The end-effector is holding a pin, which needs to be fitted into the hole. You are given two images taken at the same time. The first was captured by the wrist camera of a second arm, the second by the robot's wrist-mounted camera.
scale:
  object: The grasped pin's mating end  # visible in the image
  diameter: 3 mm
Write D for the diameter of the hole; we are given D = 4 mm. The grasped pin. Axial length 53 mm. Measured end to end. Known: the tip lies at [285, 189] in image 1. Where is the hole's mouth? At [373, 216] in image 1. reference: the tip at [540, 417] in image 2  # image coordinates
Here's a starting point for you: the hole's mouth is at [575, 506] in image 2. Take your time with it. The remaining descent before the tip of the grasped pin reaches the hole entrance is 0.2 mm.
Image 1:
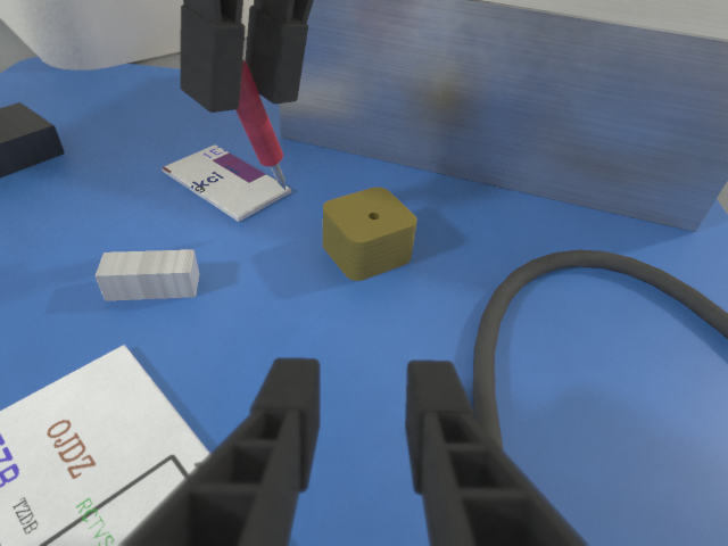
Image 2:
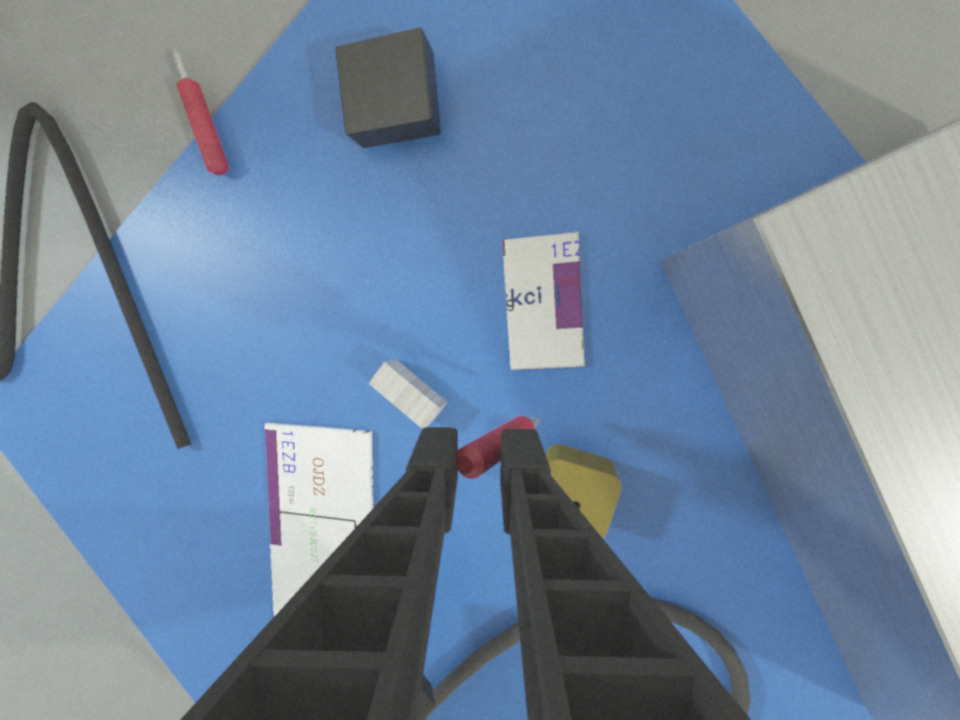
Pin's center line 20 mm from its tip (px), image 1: [267, 148]
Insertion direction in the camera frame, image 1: [-0.06, 0.73, 0.68]
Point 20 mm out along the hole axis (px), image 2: [578, 536]
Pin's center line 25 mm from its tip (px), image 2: [511, 435]
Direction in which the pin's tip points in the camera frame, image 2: [0.48, -0.10, 0.87]
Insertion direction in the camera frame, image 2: [0.18, -0.12, 0.98]
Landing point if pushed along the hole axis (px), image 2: [540, 417]
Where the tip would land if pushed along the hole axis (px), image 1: [285, 189]

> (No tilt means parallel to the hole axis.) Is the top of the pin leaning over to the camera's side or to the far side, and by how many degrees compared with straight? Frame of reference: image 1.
To the camera's side, 12 degrees.

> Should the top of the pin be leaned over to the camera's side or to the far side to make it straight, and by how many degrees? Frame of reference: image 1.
To the far side, 12 degrees.

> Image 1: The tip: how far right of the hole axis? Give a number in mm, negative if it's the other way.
-31.7

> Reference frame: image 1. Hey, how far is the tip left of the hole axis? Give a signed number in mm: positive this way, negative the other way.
31.7

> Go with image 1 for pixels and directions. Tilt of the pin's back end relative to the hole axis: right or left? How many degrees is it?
14 degrees left

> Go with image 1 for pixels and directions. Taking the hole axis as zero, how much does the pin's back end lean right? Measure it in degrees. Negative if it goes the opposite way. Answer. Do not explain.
-14

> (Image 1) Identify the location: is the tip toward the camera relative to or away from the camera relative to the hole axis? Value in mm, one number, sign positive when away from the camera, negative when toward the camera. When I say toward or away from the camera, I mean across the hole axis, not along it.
14.7

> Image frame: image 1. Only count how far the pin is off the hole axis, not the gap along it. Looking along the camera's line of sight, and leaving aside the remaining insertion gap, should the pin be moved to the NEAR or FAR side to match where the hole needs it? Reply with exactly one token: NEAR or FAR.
NEAR

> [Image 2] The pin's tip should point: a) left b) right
a

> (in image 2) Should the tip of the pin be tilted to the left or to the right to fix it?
The tip should be tilted to the left.
